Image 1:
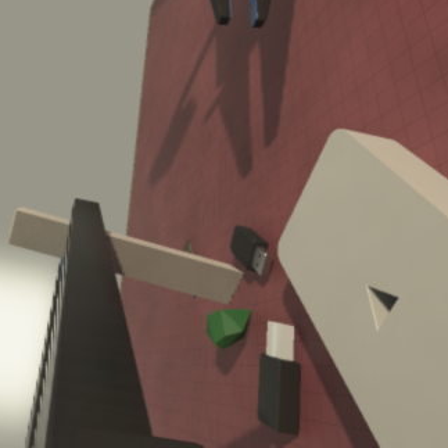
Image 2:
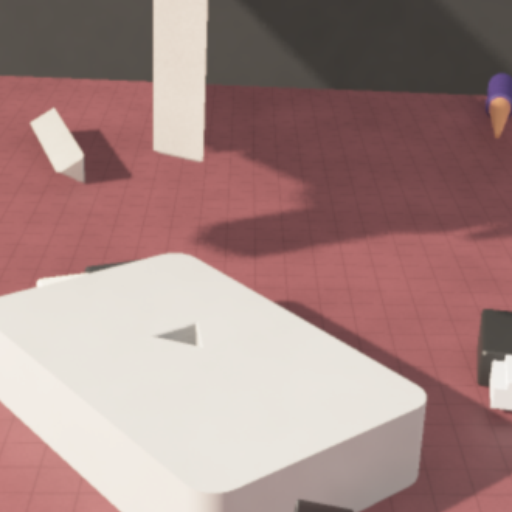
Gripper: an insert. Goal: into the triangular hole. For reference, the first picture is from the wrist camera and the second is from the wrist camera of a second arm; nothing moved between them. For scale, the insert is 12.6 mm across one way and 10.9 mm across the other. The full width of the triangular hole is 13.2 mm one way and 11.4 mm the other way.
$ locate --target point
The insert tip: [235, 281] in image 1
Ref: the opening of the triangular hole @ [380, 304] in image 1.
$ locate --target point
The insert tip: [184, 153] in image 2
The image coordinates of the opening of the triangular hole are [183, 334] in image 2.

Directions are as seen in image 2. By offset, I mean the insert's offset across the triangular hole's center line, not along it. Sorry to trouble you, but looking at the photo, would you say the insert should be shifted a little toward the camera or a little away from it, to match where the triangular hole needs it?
toward
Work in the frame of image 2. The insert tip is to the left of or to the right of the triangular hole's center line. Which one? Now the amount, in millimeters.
0.5 mm right
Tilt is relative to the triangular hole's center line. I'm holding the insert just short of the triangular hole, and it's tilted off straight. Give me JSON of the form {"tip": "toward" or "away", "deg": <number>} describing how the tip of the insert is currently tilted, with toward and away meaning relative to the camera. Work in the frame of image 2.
{"tip": "away", "deg": 5}
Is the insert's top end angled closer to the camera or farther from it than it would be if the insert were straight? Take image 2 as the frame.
It's angled closer to the camera.
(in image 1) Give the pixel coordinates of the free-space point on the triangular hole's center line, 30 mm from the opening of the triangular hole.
[290, 287]
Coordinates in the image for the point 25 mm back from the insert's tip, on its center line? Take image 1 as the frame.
[156, 259]
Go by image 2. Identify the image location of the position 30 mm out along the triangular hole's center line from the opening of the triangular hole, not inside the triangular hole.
[183, 225]
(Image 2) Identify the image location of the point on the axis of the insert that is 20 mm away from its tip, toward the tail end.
[186, 71]
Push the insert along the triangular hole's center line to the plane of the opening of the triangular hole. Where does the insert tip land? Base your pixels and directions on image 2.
[185, 332]
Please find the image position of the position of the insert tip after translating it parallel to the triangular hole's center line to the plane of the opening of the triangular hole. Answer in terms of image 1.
[379, 308]
